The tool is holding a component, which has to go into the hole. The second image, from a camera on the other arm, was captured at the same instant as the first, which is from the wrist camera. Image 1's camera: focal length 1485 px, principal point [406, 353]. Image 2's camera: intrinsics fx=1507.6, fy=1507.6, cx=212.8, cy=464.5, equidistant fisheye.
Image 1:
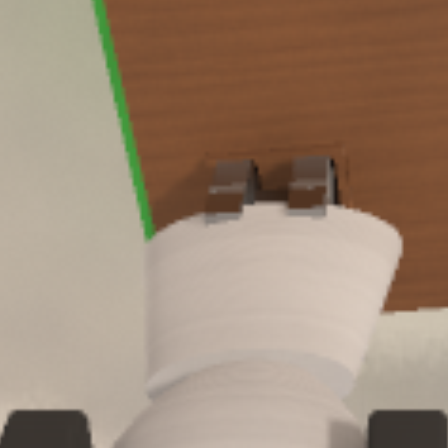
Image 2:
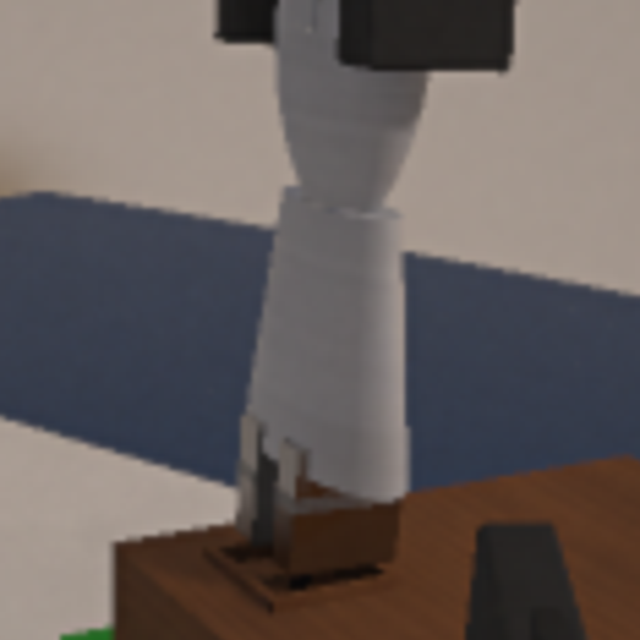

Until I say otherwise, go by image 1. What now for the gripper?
Turn the component 2° anticlockwise, as seen from its back end. Shift the component 0.8 mm to the right and 1.6 mm further from the camera. Then guide it straight in.
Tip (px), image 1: [279, 207]
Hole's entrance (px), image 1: [284, 215]
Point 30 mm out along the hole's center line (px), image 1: [261, 352]
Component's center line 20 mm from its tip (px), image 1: [266, 290]
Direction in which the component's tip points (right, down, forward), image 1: [0.00, -0.53, 0.85]
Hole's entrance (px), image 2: [301, 561]
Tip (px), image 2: [314, 547]
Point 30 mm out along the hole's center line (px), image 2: [314, 294]
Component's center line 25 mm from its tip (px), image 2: [330, 328]
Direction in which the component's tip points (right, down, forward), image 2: [-0.05, 0.94, 0.34]
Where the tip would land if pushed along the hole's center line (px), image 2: [313, 557]
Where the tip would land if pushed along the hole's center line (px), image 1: [280, 202]

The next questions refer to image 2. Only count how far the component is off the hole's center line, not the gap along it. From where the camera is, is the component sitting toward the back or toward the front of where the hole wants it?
back

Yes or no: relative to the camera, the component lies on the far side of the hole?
Yes

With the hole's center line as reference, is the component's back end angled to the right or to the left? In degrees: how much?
1° right

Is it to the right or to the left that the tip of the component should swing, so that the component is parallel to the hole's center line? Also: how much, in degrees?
1° right
